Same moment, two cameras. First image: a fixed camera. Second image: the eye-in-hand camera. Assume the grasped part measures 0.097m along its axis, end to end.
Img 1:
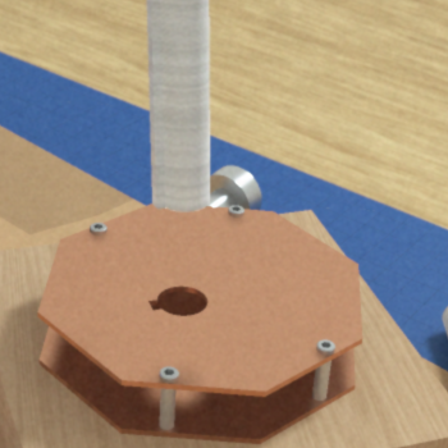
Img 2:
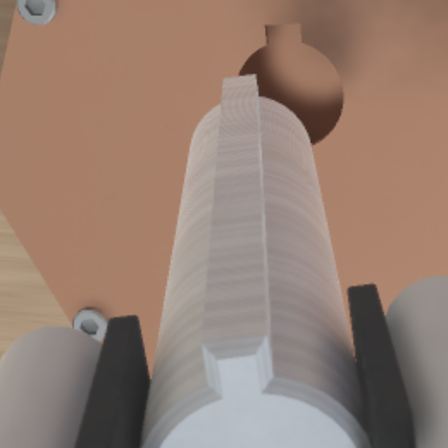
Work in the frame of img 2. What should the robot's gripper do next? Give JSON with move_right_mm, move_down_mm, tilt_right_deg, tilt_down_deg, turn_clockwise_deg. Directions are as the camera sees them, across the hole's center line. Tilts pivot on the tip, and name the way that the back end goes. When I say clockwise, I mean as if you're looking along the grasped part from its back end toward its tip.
{"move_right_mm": -0.1, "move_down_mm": 0.6, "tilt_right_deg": -9, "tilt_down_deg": 1, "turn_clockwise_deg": 2}
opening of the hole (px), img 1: (182, 300)
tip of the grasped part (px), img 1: (185, 203)
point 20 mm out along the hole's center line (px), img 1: (184, 254)
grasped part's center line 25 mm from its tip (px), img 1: (184, 133)
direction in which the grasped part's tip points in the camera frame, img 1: [-0.02, 0.90, 0.44]
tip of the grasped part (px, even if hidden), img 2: (251, 155)
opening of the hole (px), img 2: (289, 96)
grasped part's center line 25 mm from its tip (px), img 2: (252, 204)
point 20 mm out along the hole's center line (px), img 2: (272, 124)
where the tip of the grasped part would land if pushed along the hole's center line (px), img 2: (289, 92)
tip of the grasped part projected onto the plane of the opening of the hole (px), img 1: (180, 300)
